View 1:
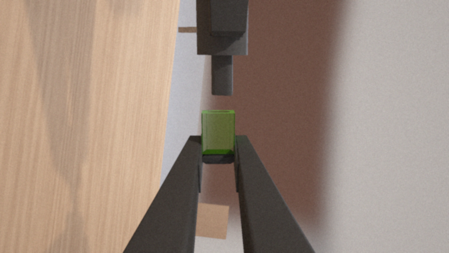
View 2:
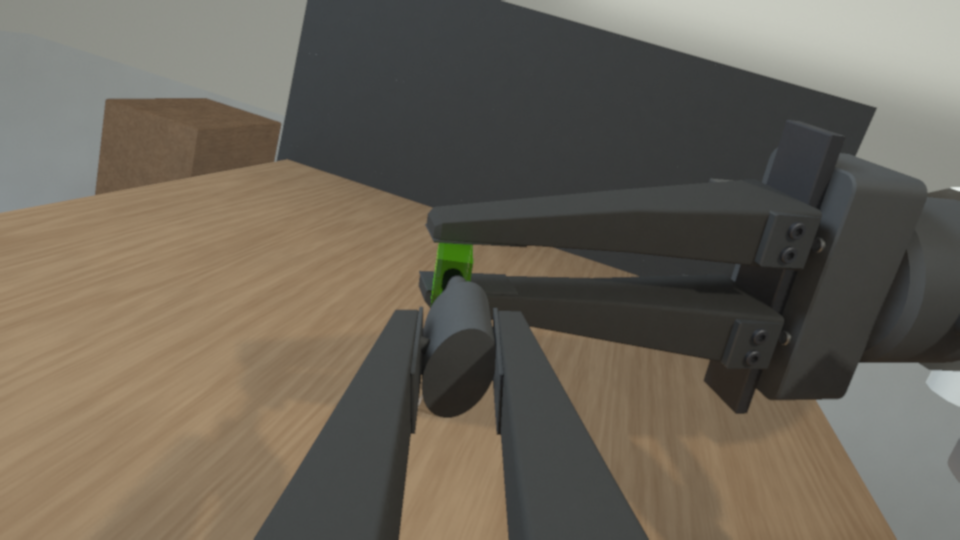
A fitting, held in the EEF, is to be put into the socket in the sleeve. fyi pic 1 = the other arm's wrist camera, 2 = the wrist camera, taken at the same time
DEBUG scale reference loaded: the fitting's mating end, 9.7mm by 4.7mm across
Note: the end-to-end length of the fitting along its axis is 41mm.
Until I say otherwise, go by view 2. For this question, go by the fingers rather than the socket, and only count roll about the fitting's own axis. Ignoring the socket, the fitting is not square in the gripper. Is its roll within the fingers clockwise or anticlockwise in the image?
Clockwise
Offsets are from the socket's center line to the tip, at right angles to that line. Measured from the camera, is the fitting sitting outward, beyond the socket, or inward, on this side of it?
Inward
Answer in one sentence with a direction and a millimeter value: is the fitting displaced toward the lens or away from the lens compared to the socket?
It is displaced 2 mm toward the lens.
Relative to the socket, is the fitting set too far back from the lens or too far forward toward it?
Too far forward toward the lens, 2 mm.
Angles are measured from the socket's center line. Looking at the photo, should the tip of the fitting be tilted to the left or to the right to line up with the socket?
To the right.
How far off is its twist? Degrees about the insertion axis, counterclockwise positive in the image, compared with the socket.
-14.1
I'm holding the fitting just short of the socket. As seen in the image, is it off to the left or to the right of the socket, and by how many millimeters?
To the right, 1 mm
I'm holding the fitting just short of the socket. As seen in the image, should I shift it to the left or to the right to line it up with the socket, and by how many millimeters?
To the left, 1 mm
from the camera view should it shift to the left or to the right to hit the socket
to the left
